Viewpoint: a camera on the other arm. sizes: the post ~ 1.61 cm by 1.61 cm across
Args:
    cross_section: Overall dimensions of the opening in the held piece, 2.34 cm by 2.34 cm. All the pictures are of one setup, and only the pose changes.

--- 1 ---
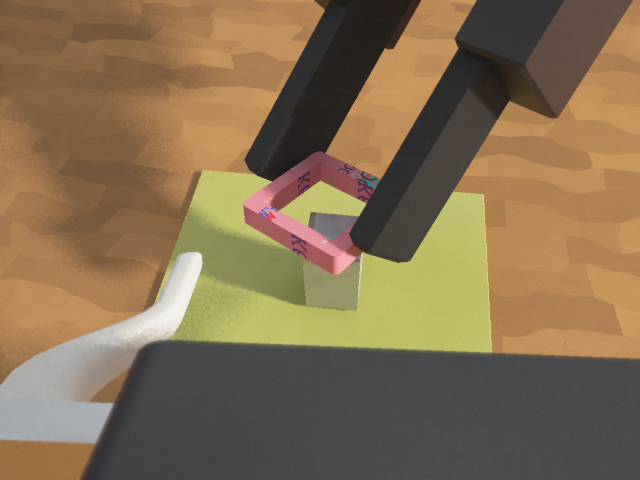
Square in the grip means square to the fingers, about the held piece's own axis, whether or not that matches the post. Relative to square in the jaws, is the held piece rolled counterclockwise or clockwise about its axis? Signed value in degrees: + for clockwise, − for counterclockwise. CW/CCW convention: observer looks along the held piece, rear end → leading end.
-9
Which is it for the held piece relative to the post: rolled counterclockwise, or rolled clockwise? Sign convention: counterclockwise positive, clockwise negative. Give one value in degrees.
-32
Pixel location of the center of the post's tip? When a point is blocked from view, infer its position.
(334, 231)
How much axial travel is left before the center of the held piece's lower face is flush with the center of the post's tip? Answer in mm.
5.7 mm

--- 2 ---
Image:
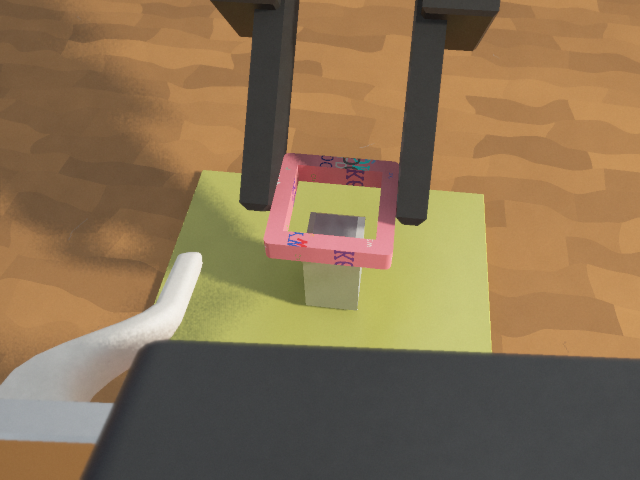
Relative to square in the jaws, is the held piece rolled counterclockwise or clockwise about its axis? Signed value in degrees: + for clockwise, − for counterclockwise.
0
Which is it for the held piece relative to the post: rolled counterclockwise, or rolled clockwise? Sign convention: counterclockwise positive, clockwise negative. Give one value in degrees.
0
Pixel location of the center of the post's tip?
(334, 231)
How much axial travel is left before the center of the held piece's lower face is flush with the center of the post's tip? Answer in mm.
6.8 mm

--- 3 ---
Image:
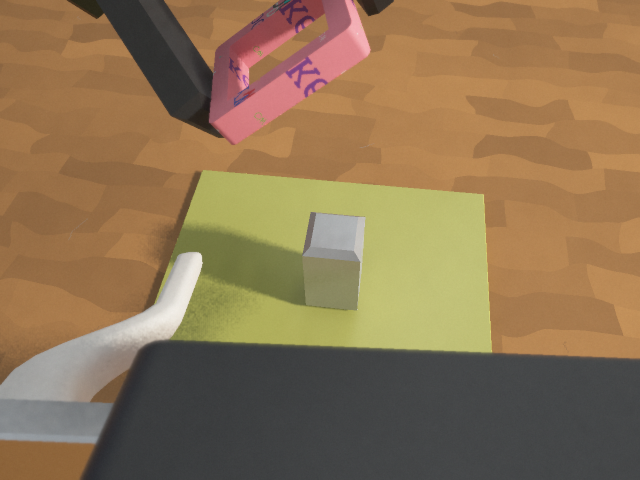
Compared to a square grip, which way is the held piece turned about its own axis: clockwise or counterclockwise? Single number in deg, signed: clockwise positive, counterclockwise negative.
+10
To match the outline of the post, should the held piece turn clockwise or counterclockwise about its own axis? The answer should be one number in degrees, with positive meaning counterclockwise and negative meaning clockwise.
-16
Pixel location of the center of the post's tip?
(334, 231)
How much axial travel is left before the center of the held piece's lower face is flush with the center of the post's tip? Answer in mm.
54.5 mm
